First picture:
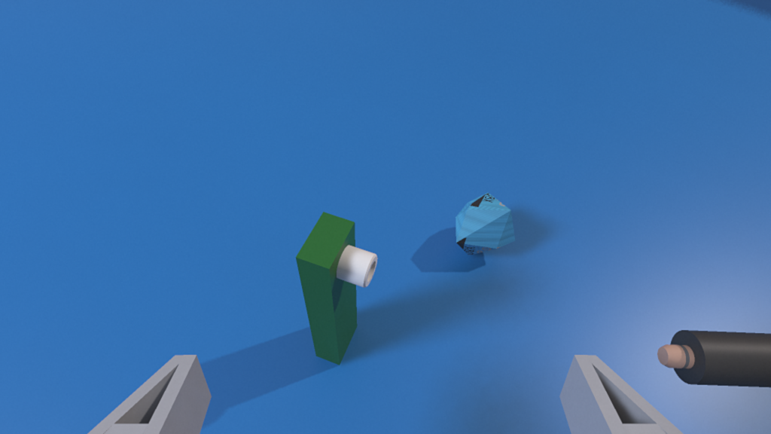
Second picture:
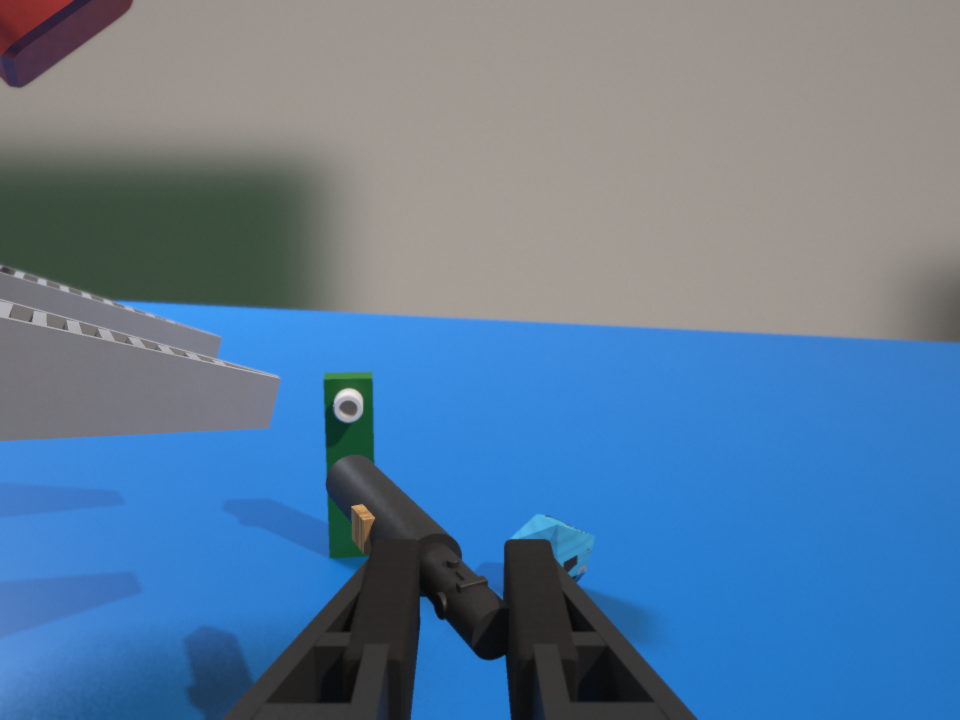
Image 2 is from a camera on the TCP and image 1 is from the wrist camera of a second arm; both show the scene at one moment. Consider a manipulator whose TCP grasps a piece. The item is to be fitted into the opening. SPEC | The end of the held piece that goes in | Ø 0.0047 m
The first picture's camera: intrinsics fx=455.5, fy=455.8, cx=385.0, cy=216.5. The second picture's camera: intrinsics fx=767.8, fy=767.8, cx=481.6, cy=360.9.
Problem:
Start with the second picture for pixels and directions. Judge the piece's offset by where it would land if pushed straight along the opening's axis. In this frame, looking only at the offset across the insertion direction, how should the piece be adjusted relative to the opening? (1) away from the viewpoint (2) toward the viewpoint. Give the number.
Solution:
1
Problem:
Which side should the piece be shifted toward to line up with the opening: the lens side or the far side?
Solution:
the far side
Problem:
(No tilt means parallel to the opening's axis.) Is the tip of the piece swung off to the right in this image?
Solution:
No.
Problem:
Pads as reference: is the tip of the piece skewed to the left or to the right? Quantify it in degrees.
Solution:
26.8 degrees left
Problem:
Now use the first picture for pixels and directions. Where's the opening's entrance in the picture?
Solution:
(371, 271)
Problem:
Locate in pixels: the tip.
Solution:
(662, 355)
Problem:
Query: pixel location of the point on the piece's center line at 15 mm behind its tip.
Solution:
(733, 358)
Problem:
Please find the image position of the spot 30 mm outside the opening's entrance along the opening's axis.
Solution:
(491, 312)
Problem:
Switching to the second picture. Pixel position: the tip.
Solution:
(343, 472)
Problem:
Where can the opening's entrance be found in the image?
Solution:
(348, 409)
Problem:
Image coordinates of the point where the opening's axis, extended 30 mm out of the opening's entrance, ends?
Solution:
(345, 442)
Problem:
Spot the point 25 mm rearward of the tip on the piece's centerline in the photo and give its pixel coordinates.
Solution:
(387, 517)
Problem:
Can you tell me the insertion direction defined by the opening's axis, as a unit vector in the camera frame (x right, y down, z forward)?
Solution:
[-0.15, -0.22, 0.96]
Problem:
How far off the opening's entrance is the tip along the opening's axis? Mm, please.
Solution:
65 mm
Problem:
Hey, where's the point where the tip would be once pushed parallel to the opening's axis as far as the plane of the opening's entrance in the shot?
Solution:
(349, 391)
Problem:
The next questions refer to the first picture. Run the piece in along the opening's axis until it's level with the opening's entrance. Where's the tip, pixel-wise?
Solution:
(372, 257)
